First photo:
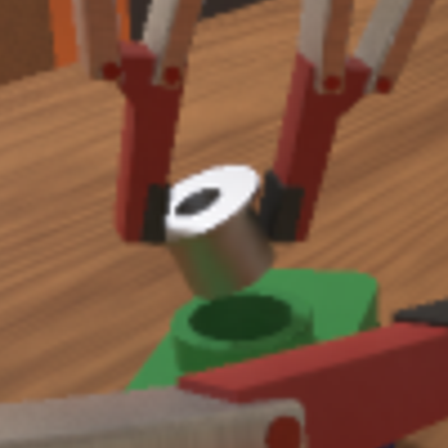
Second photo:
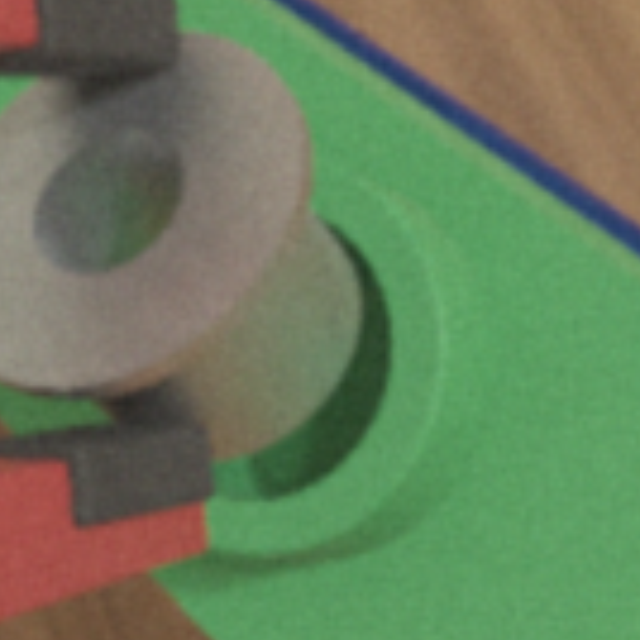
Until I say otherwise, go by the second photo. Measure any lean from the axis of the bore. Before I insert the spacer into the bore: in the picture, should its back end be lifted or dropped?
Dropped

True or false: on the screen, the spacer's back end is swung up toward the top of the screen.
True

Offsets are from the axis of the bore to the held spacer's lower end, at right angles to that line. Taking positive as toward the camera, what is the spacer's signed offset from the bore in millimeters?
+4.0 mm
